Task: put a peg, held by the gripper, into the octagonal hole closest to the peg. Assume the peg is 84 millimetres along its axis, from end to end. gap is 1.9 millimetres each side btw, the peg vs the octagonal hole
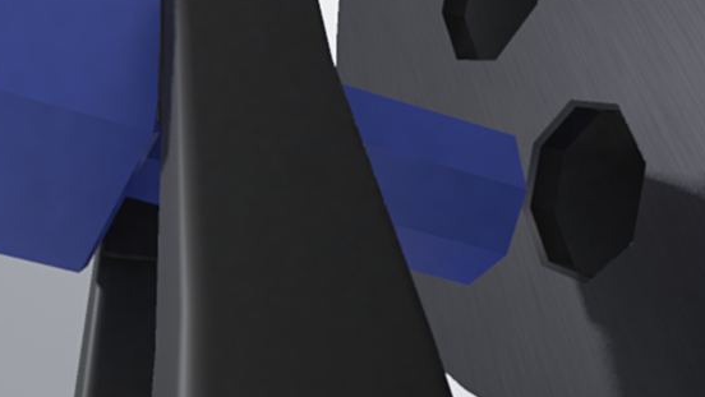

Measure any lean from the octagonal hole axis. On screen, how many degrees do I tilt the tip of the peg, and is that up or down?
6°, up
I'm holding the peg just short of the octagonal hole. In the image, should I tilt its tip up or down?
Up
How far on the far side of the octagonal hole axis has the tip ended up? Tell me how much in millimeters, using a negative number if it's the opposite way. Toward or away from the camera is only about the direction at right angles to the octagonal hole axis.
-4
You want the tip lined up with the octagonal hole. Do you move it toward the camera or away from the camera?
Away
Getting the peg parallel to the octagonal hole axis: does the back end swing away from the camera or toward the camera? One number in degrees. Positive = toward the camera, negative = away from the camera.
0
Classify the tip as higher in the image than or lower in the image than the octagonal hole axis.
Lower
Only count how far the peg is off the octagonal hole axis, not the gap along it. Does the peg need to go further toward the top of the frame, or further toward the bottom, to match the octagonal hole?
Further toward the top
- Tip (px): (475, 203)
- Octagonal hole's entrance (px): (578, 187)
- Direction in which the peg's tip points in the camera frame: [0.94, 0.28, 0.19]
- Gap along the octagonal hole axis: 21 mm
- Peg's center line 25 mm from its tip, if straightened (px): (332, 179)
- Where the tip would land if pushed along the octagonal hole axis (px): (590, 222)
